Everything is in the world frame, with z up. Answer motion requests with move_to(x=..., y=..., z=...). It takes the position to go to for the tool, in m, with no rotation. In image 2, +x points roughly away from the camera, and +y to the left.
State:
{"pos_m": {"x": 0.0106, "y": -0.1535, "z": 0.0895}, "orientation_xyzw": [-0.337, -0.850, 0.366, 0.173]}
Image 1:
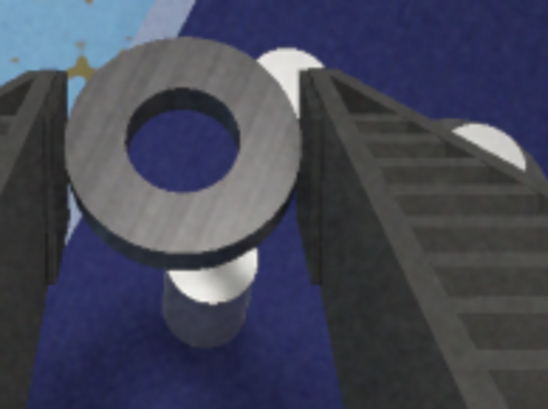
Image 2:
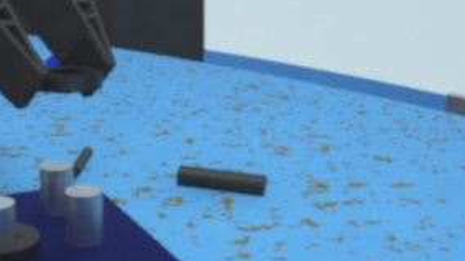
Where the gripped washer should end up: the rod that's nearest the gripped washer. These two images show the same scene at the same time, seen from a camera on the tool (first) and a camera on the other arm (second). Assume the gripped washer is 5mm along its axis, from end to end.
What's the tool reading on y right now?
-0.1535 m
